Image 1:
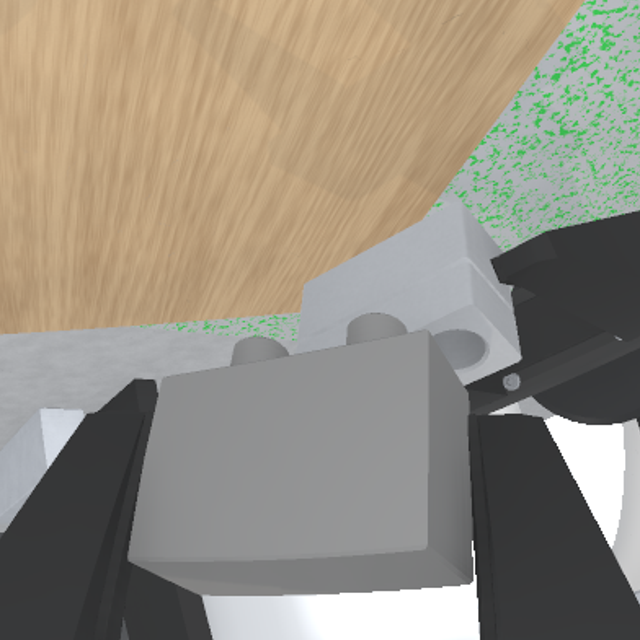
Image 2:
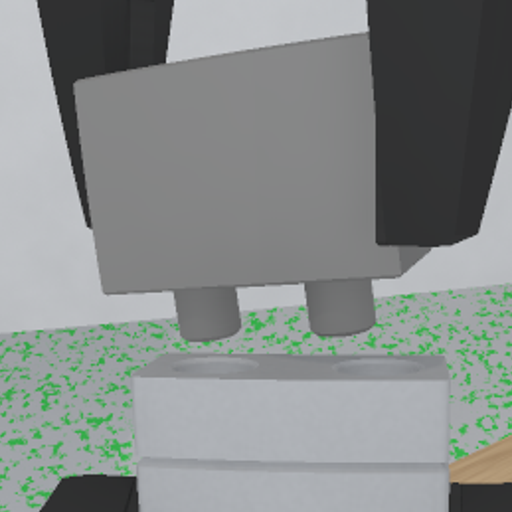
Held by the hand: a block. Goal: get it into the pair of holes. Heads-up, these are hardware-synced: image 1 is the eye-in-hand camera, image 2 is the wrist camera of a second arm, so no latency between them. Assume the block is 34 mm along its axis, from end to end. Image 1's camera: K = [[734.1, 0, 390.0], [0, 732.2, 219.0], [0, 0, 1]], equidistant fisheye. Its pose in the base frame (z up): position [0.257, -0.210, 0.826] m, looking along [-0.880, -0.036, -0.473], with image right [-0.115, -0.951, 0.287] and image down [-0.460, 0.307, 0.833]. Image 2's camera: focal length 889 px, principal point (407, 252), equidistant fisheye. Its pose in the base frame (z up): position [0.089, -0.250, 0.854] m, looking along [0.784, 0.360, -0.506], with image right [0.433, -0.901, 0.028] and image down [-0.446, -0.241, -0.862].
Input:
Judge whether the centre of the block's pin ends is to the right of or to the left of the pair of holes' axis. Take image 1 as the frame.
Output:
left
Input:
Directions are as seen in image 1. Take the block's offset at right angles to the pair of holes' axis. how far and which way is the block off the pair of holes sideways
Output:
13 mm left
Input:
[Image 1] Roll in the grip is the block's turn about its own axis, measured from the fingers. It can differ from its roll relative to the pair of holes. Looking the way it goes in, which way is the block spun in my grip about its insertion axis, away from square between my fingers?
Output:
Counterclockwise
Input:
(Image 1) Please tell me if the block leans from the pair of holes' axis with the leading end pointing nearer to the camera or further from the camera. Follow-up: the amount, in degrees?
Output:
nearer, 8 deg
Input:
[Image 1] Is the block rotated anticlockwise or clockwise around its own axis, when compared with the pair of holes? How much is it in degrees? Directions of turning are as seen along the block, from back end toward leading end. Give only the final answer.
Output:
clockwise, 14 deg
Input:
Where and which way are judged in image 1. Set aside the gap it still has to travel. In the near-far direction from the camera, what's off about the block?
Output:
It's too near the camera.
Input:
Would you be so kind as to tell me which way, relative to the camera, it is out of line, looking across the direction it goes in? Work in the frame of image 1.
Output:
Toward the camera
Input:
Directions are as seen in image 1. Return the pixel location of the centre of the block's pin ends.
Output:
(317, 339)
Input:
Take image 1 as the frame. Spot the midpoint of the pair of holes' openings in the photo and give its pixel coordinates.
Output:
(403, 375)
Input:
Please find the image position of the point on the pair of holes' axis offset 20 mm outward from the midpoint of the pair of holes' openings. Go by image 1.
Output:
(405, 491)
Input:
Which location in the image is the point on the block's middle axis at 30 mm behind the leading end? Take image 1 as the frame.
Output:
(296, 547)
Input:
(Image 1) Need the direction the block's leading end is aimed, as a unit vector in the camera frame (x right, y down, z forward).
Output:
[0.03, -0.73, 0.68]
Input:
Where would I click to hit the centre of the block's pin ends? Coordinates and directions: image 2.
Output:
(275, 332)
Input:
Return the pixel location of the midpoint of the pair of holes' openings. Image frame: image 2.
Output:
(294, 366)
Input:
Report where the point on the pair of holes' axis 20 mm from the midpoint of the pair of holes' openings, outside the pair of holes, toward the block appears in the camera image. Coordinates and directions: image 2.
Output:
(293, 178)
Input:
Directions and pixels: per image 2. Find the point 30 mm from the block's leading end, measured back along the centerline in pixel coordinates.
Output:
(244, 89)
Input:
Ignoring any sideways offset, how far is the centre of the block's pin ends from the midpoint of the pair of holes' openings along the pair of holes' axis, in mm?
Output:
1 mm
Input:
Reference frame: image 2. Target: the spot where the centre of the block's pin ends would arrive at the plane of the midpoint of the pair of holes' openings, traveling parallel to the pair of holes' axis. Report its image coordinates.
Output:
(275, 343)
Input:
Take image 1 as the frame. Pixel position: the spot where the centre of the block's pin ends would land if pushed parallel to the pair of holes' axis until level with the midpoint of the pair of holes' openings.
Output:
(318, 331)
